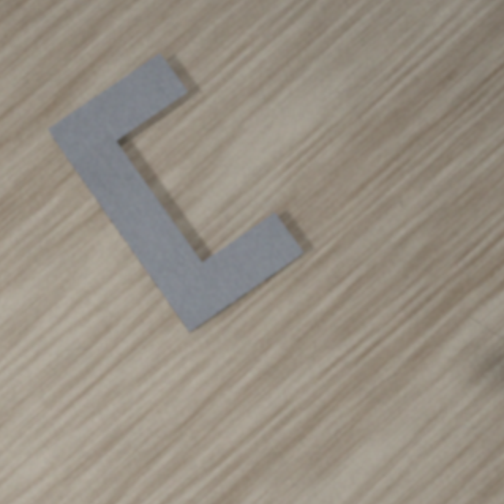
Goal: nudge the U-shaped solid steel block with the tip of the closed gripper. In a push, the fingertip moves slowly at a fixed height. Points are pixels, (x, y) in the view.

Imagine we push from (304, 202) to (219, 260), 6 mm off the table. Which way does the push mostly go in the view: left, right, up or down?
left

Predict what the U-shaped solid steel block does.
It slides, and turns clockwise by about 25° (seen from above).
